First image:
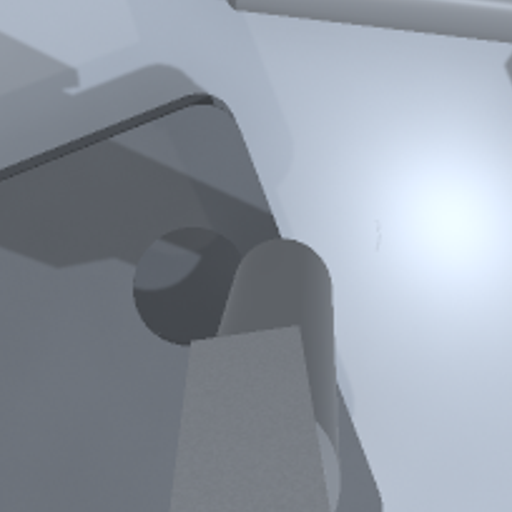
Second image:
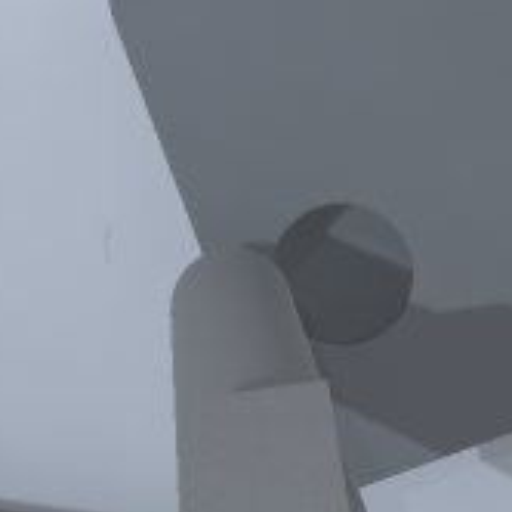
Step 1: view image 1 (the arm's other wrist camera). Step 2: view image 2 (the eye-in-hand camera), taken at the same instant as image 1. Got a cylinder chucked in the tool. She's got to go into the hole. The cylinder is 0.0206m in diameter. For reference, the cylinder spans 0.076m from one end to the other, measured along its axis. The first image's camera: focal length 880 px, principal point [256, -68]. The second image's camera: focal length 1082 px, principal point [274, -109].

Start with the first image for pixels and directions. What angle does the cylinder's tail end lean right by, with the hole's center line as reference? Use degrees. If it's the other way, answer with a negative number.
-9

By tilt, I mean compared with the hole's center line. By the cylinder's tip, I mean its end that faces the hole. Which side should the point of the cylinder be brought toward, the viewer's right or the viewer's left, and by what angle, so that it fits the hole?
The viewer's left, 9°
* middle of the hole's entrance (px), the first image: [191, 286]
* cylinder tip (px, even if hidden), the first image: [283, 285]
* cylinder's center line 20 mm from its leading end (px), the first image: [278, 320]
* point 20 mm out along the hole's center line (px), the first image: [192, 318]
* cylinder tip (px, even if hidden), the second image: [230, 303]
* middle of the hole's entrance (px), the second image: [341, 274]
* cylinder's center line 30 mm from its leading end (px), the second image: [245, 382]
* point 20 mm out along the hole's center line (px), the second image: [344, 319]
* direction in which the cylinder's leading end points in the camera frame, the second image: [-0.11, 0.00, 0.99]
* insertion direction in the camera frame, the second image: [0.04, -0.01, 1.00]
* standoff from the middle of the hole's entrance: 8.7 mm
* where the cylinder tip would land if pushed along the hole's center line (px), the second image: [234, 285]
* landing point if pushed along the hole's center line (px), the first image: [278, 273]
